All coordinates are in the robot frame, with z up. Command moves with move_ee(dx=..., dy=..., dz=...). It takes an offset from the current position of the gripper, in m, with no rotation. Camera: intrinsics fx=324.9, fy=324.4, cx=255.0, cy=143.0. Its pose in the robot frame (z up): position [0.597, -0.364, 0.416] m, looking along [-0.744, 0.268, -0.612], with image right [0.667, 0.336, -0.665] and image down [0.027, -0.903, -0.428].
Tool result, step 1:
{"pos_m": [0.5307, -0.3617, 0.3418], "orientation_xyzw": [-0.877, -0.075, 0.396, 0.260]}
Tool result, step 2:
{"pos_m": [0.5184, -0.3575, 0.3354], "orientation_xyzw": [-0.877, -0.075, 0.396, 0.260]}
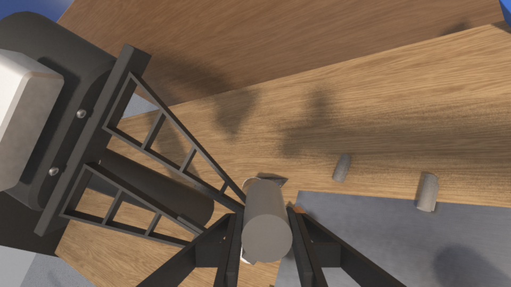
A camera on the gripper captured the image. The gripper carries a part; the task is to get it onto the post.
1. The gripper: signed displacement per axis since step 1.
[-0.0123, 0.0042, -0.0064]

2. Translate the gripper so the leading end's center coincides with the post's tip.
move_ee(dx=-0.0157, dy=-0.0268, dz=-0.0195)
